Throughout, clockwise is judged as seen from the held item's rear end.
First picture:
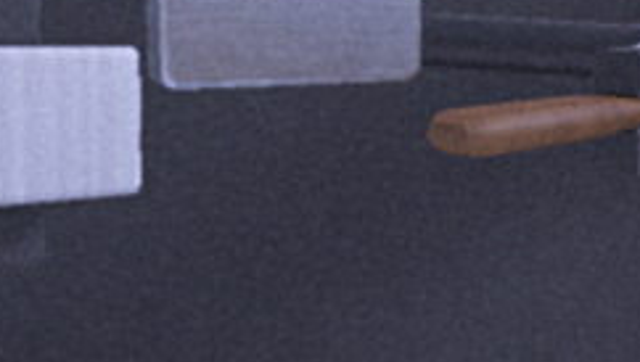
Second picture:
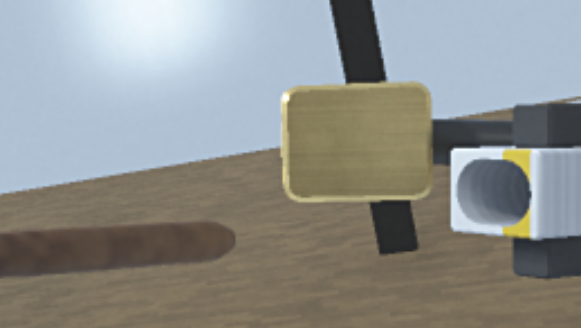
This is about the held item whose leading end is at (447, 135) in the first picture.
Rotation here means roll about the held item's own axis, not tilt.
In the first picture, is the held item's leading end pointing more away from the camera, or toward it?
Toward
